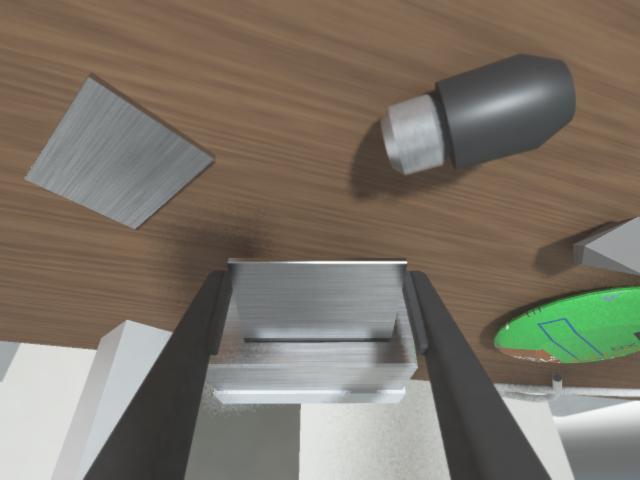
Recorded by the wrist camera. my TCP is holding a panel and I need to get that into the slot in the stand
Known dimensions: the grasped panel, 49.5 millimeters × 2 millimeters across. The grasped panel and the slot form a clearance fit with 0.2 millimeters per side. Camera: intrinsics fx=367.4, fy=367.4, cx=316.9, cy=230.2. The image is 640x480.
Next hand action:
Swing the panel's back end 14° nearer to the camera, pivoting on its leading end. Then push it straight in.

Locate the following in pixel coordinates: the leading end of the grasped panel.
(317, 335)

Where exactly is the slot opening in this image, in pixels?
(317, 338)

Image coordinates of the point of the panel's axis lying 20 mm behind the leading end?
(317, 296)

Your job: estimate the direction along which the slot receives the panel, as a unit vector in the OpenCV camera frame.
[0.01, 0.60, 0.80]

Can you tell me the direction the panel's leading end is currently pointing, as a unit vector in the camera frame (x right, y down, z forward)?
[0.00, 0.77, 0.63]

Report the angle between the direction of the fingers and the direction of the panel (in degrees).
90

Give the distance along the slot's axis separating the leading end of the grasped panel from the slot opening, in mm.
2.9

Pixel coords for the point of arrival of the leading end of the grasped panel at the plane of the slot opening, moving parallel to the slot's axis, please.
(317, 338)

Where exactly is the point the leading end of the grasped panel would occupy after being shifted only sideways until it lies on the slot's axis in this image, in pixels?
(317, 335)

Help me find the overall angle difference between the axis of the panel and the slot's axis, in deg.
14

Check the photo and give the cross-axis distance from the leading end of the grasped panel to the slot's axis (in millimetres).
0.1
